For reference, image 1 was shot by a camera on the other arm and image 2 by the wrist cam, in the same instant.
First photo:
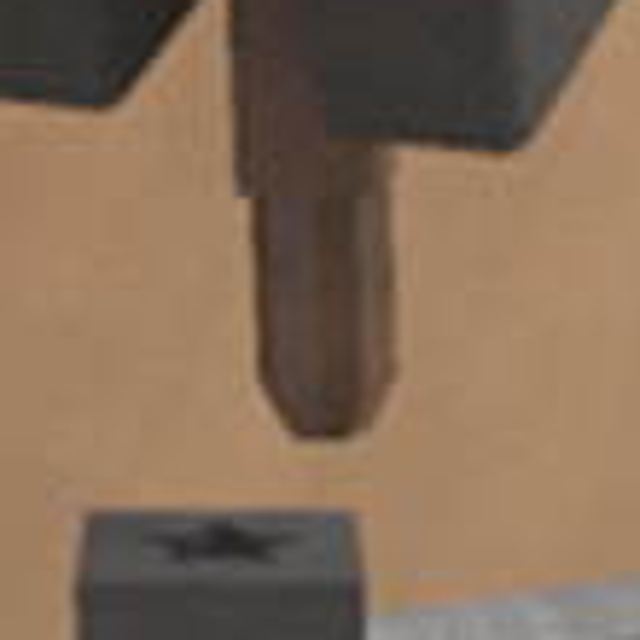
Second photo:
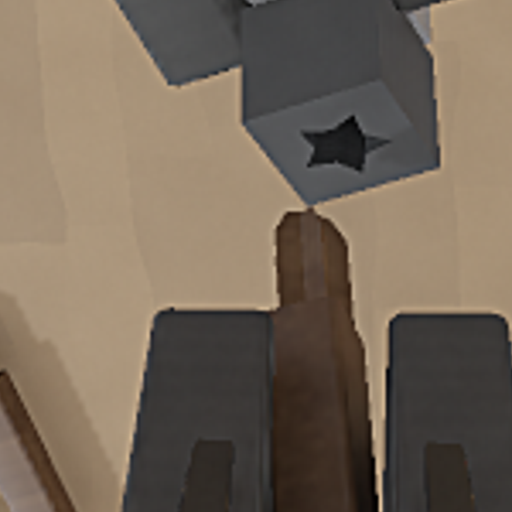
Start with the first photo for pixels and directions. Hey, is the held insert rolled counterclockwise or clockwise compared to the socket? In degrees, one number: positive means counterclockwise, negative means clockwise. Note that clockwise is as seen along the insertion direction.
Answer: -7
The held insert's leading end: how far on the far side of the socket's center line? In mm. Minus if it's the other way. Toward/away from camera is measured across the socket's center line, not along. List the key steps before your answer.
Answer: The first photo: tip at (326, 435), socket at (220, 543)
The second photo: tip at (305, 219), socket at (342, 145)
Let g be the gap along the axis, d the offset away from the first photo's camera, and s the offset to the right in the first photo
s ≈ 4.6 mm
In the first photo it looks 4.7 mm out along the axis: 0.97 g + 0.25 d = 4.7
In the second photo it looks -3.3 mm across the axis (right is positive): 0.37 d - 0.93 s = -3.3
Solving: g = 4.2 mm, d = 2.6 mm
Answer: 2.6
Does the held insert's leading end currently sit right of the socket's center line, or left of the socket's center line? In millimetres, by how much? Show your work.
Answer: Tip at (326, 435), socket at (220, 543)
Gap along the axis ≈ 4.2 mm
Pushed straight in, it lands at (325, 529)
Its miss has a component of 105.0 px right
Scale that way ≈ 22.98 px/mm
Offset = 105.0 / 22.98 = 4.6 mm
Answer: Right, 4.6 mm
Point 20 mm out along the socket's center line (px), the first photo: (220, 70)
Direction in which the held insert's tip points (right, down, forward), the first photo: [0.05, 0.94, 0.35]
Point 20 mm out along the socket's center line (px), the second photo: (350, 355)
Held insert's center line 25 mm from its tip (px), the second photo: (325, 487)
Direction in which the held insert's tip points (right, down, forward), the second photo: [-0.08, -0.83, 0.55]
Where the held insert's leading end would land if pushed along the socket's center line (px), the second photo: (304, 178)
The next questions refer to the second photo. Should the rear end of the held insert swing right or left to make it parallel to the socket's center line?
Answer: Left
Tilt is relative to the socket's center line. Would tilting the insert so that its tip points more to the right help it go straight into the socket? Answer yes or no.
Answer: yes
